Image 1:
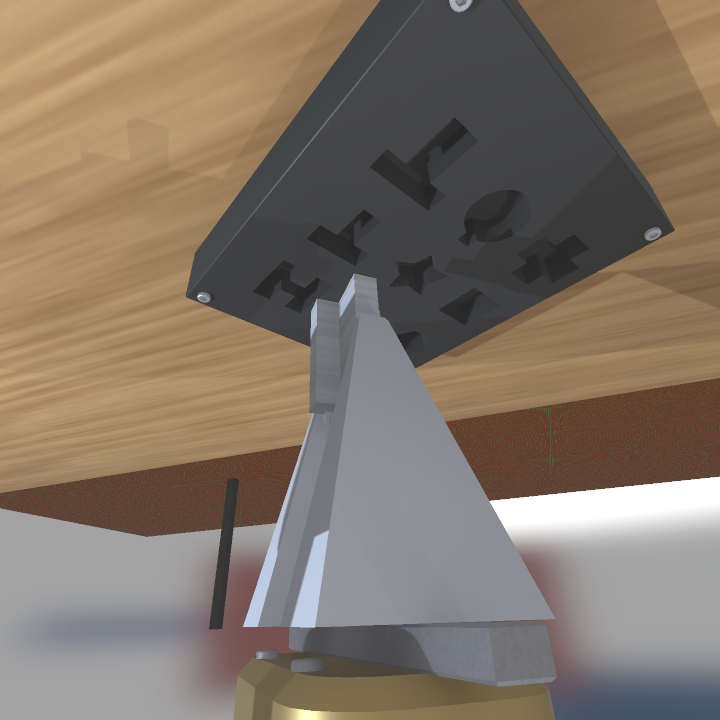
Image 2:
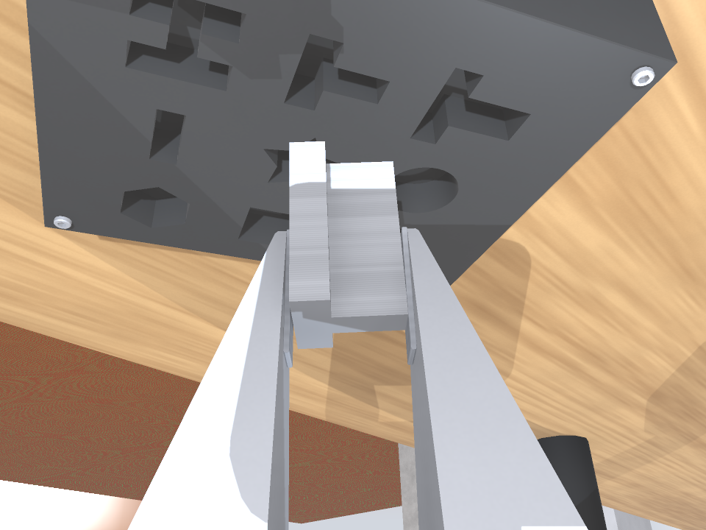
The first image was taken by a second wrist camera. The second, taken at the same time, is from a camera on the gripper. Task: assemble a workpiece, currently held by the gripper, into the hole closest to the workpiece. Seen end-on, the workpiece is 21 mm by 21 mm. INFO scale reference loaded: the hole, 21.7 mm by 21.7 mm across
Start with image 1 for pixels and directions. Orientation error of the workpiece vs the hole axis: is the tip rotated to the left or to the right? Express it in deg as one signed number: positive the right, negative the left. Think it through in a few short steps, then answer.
Tip at [352, 298]
10 mm back along its center line: [354, 324]
If it were straight, that would be at [353, 324]
The difference has a component of 0.5 px to the right
At about 3.37 px/mm, that's 0.5 / 3.37 = 0.1 mm
Its rear end leans asin(0.1 / 10) = 1° that way, so its tip points to the left
Answer: -1

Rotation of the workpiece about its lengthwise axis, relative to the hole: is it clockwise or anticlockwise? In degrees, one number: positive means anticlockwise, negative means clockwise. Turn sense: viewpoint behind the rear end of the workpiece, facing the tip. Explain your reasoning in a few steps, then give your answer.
Across its tip, its midline runs from [320, 291] to [384, 304]
Matched to the hole, that would run from [325, 284] to [378, 310]
So it's rolled about 20° anticlockwise
Answer: 20
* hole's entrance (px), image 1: [351, 235]
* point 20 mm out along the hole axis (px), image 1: [352, 280]
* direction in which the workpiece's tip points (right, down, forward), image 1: [-0.04, -0.85, 0.52]
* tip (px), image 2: [342, 173]
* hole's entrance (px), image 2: [340, 82]
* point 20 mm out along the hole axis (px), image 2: [342, 147]
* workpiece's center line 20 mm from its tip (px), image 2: [346, 254]
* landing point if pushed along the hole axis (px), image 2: [340, 82]
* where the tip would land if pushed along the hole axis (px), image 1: [351, 235]

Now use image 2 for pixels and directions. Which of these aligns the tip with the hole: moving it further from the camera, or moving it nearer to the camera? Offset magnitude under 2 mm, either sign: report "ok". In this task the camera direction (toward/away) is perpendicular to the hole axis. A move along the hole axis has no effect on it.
ok
